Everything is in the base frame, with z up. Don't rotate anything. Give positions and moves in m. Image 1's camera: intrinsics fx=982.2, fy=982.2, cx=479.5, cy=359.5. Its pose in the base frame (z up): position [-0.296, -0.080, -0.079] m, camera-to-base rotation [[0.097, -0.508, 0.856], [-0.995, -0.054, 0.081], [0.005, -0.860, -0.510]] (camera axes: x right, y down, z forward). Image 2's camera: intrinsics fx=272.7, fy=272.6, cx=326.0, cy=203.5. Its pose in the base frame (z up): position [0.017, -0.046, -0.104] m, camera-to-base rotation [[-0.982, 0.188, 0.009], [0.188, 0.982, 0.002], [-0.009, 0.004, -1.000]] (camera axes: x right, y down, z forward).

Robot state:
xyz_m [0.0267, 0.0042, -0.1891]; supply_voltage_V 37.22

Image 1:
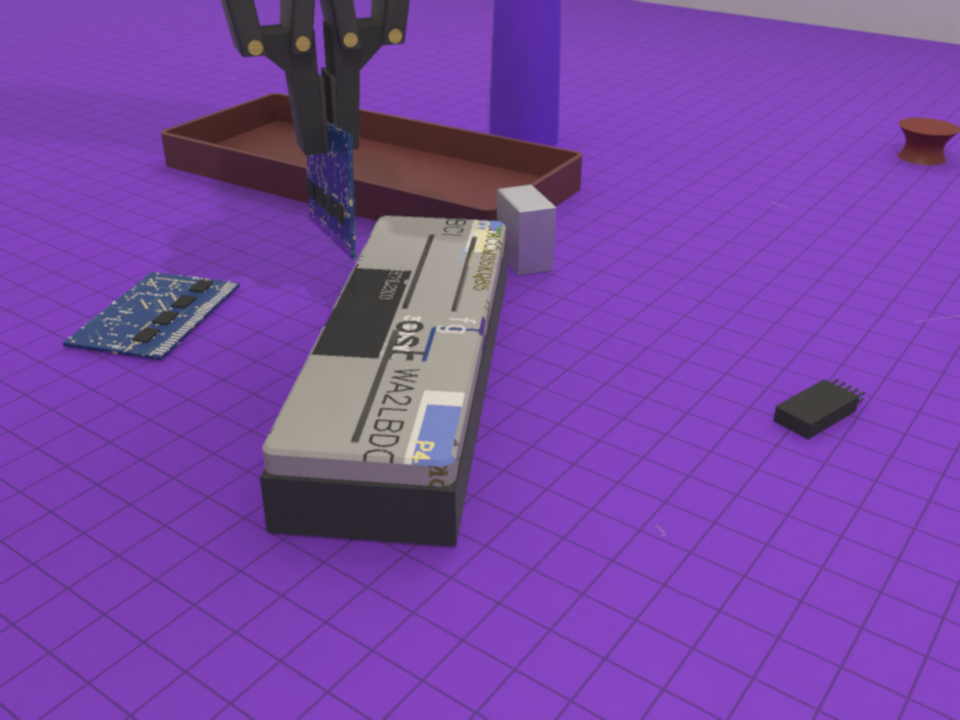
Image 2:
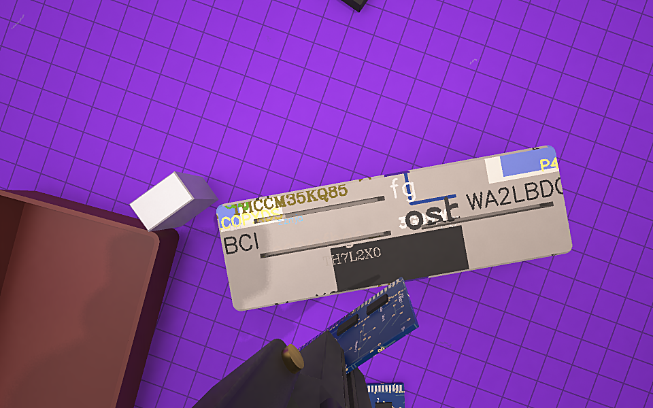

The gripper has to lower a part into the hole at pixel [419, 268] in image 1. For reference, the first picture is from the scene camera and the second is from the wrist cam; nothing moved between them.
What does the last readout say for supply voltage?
37.22 V
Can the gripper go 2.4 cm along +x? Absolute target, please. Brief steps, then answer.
Now at [0.0267, 0.0042, -0.1891]
Move by [0.0240, 0.0000, 0.0000]
x: 0.0267 + 0.0240 = 0.0507
y: 0.0042 + 0.0000 = 0.0042
z: -0.1891 + 0.0000 = -0.1891
So: [0.0507, 0.0042, -0.1891]
